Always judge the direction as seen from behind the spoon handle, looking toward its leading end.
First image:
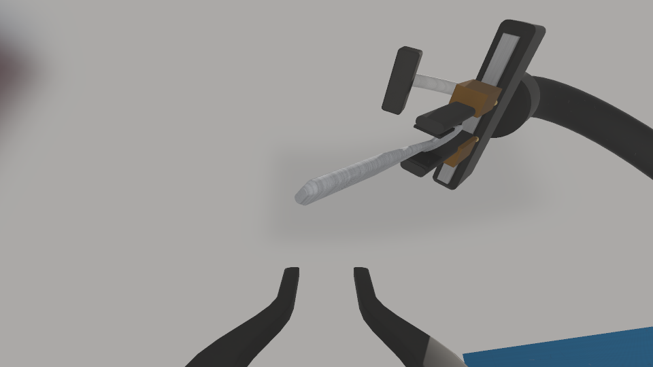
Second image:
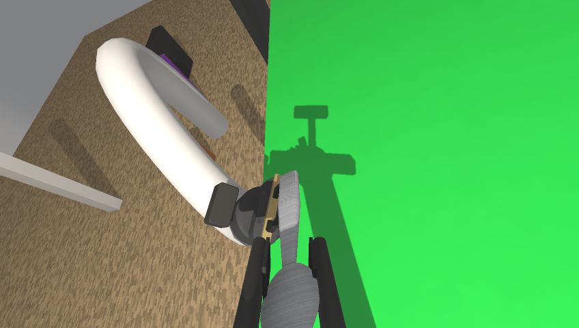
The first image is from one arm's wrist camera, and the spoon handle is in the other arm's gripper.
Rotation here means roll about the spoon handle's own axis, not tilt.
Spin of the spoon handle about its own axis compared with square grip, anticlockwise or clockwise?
anticlockwise

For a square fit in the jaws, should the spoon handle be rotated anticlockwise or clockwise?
clockwise
